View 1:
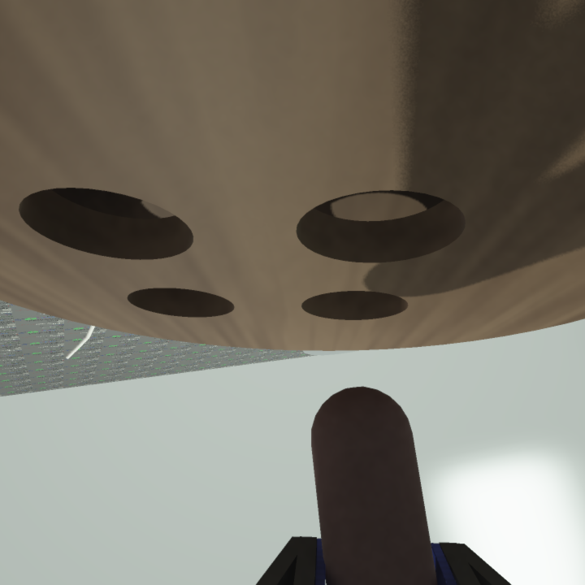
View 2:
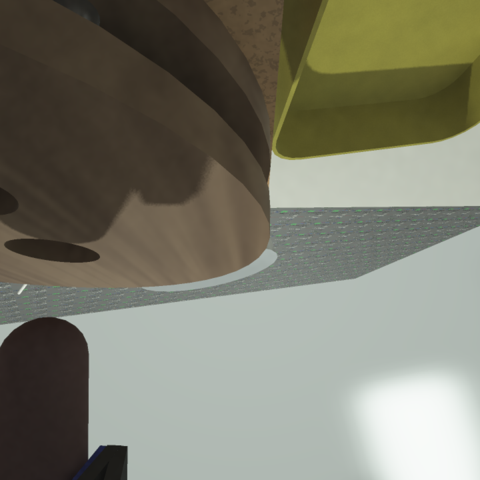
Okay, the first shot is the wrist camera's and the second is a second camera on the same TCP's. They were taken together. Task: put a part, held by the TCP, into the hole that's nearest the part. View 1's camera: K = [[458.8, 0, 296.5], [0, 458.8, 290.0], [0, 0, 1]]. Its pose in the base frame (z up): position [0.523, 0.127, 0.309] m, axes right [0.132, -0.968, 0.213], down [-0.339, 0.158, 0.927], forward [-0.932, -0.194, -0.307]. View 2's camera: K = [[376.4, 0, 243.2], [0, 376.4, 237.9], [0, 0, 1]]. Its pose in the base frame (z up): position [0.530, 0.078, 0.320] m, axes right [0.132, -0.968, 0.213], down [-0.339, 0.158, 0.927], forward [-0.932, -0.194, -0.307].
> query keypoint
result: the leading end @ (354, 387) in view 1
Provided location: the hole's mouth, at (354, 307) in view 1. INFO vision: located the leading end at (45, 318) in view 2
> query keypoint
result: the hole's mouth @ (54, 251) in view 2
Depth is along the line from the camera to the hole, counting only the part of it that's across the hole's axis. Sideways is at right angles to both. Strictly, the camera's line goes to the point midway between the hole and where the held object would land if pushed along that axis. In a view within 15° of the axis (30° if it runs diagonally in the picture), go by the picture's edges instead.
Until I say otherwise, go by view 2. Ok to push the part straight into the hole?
No. Tilt the part's back end 8 degrees left, pivoting on its leading end. Shift the part 1 mm left and 1 mm toward the camera. Then slide it straight in.
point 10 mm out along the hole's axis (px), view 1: (354, 364)
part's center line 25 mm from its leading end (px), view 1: (376, 552)
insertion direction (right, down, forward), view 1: [0.03, -0.95, 0.31]
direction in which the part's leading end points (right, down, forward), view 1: [-0.10, -0.96, 0.27]
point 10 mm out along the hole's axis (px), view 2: (45, 298)
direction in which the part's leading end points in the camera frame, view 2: [-0.10, -0.96, 0.27]
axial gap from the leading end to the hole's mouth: 14 mm
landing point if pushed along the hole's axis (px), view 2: (57, 253)
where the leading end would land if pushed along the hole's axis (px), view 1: (353, 309)

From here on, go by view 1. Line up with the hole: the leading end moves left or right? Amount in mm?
0 mm
